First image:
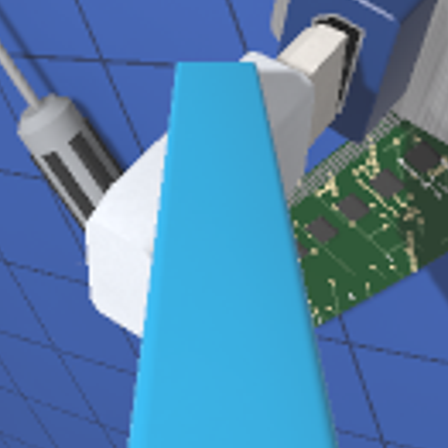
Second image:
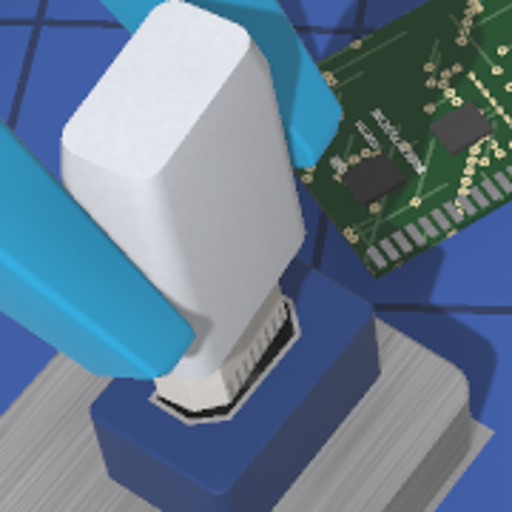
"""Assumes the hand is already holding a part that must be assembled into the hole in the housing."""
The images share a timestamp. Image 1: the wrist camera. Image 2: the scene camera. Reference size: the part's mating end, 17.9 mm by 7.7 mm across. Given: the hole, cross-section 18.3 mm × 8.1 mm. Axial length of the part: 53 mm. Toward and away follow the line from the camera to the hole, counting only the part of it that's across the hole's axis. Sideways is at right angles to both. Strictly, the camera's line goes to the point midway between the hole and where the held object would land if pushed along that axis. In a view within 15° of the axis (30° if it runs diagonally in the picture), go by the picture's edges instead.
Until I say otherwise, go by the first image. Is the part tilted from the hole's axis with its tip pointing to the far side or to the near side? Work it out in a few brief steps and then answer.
If it were straight, the part would be seen about 48° from end-on
It's seen about 47° from end-on
Its tail end leans 48 - 47 = 1° to the near side, so its tip points to the far side
Answer: Far side

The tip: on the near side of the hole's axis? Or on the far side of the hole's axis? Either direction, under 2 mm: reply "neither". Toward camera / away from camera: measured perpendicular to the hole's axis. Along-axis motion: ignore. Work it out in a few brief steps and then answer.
The first image: tip at (321, 67), hole at (329, 59)
The second image: tip at (230, 347), hole at (233, 357)
Let g be the gap along the axis, d the offset away from the first image's camera, and s the offset downward in the first image
s ≈ 0.0 mm
In the first image it looks 1.7 mm out along the axis: 0.74 g + 0.67 d = 1.7
In the second image it looks -0.2 mm across the axis (right is positive): 0.93 d - 0.36 s = -0.2
Solving: g = 2.5 mm, d = -0.2 mm
Answer: neither

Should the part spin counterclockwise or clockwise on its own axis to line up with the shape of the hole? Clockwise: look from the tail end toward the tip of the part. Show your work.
Across its tip, its midline runs from (301, 58) to (342, 76)
Matched to the hole, that would run from (302, 56) to (341, 78)
So it's rolled about 6° counterclockwise
Answer: Clockwise

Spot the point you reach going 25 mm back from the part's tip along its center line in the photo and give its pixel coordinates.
(238, 158)

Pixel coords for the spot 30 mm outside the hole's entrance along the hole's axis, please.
(221, 166)

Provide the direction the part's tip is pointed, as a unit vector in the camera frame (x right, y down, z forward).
[0.59, -0.49, 0.64]

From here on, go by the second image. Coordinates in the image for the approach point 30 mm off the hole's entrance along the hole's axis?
(207, 225)

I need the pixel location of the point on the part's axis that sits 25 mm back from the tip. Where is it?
(198, 235)

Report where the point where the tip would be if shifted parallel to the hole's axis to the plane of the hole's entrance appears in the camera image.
(232, 358)

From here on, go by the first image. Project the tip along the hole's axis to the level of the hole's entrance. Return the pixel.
(329, 59)

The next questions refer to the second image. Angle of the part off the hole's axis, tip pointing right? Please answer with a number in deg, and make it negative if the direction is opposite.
+2

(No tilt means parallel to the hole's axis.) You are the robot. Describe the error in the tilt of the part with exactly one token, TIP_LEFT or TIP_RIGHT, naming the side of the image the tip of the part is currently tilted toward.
TIP_RIGHT
